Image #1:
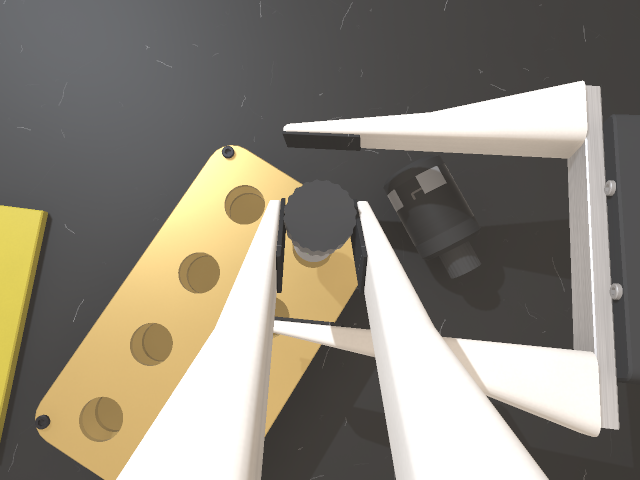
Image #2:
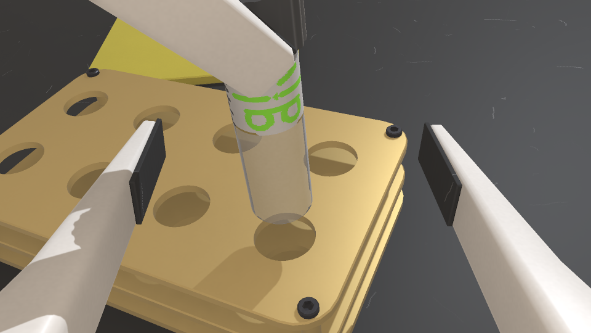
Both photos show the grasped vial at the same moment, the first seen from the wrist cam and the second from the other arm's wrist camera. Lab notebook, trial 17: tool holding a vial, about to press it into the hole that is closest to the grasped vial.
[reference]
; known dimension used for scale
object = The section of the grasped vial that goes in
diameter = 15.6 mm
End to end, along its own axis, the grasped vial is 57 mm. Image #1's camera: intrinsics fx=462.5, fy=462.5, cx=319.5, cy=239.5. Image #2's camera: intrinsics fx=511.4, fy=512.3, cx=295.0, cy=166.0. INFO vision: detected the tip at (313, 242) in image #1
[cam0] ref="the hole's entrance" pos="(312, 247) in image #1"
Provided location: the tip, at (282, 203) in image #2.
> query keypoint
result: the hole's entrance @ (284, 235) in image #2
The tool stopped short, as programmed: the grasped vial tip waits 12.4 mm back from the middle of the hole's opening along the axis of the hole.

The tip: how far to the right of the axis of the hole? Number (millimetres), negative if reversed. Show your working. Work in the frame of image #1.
Tip at (313, 242), hole at (312, 247)
Gap along the axis ≈ 12.4 mm
Pushed straight in, it lands at (312, 246)
Its miss has a component of 0.1 px right
Scale that way ≈ 2.41 px/mm
Offset = 0.1 / 2.41 = 0.0 mm
Final answer: 0.0
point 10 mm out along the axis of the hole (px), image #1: (313, 244)
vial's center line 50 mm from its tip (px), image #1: (319, 220)
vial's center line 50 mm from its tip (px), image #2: (253, 18)
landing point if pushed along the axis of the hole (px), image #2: (286, 235)
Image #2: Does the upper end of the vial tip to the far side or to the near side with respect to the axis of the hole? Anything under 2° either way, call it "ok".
ok
